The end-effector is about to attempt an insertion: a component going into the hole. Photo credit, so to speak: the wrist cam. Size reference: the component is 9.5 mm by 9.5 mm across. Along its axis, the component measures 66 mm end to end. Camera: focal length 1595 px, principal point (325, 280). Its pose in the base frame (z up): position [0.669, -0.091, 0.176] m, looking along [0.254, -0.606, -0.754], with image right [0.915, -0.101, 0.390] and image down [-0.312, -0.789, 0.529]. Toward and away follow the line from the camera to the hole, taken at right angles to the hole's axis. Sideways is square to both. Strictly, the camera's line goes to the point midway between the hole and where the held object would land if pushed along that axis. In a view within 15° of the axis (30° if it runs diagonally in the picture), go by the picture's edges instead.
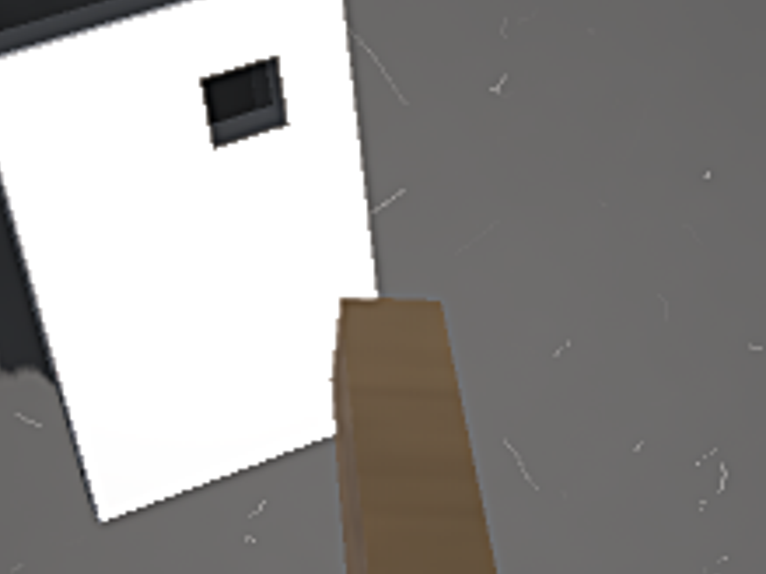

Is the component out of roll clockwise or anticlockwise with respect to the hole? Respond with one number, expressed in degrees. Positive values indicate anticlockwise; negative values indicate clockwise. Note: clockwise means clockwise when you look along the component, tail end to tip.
-13
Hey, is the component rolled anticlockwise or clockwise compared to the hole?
clockwise
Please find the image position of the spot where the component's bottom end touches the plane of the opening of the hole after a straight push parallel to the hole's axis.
(227, 131)
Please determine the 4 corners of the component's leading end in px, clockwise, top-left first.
(339, 295), (441, 300), (428, 384), (329, 380)
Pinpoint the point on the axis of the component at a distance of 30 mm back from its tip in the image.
(414, 553)
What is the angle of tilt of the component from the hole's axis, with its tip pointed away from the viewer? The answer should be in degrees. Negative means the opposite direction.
14
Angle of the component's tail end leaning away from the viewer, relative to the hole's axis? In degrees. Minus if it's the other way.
-14
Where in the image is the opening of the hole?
(245, 102)
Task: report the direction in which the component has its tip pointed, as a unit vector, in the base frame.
[0.34, -0.10, -0.94]
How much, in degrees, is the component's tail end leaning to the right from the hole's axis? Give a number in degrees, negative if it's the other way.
-15
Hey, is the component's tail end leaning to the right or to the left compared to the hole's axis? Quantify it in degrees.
left, 15°
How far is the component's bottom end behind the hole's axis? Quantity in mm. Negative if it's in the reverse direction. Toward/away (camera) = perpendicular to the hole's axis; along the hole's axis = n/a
1.7
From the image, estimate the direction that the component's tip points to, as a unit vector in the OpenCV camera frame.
[-0.05, -0.52, 0.85]
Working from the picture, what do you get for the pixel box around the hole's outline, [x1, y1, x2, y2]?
[198, 53, 289, 151]
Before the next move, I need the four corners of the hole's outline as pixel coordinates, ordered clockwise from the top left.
(198, 78), (279, 53), (289, 126), (211, 151)
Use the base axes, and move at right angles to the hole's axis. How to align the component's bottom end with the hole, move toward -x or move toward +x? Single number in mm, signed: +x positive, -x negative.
2.6
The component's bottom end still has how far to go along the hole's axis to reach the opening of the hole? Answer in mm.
42.9 mm
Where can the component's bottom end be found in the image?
(384, 341)
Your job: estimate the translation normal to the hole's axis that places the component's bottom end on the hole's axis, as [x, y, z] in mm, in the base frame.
[2.6, 3.0, 0.0]
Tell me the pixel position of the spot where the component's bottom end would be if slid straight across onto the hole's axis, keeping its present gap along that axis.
(406, 307)
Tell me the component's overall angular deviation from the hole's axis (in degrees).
21°
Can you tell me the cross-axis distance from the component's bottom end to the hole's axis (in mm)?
4.0 mm
